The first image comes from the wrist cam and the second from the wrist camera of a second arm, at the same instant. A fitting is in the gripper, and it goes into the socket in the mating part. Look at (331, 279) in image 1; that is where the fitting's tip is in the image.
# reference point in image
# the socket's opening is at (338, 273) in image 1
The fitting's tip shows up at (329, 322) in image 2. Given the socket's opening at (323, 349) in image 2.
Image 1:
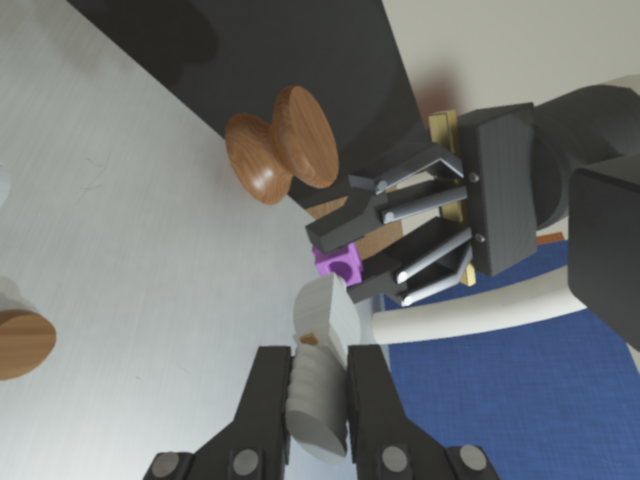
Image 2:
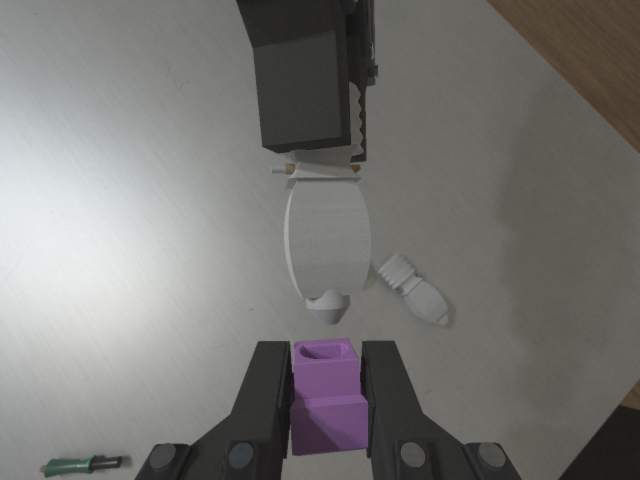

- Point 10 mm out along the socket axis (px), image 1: (338, 285)
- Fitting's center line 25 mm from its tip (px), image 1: (327, 317)
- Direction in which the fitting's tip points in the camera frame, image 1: [0.08, -0.48, 0.87]
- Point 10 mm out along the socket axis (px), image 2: (322, 314)
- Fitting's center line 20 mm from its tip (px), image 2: (325, 254)
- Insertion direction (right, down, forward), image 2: [0.05, 1.00, 0.04]
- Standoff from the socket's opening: 6.7 mm
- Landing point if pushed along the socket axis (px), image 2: (330, 345)
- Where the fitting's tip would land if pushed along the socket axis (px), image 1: (331, 271)
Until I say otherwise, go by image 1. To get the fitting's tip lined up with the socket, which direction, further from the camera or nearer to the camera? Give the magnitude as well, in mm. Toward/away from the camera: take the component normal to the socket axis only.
1.2 mm further
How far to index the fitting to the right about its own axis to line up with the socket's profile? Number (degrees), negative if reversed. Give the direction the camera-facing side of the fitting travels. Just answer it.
7
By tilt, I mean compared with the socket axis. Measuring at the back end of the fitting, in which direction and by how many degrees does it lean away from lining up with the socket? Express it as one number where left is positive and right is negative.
+3°
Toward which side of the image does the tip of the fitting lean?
Right
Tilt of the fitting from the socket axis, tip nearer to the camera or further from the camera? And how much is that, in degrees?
1° nearer
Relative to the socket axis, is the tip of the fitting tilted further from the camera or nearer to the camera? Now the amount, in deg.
1° nearer
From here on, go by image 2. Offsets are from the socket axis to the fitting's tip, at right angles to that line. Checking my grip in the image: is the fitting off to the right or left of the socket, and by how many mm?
Right, 2.0 mm
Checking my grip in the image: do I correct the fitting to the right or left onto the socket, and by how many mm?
Left, 2.0 mm
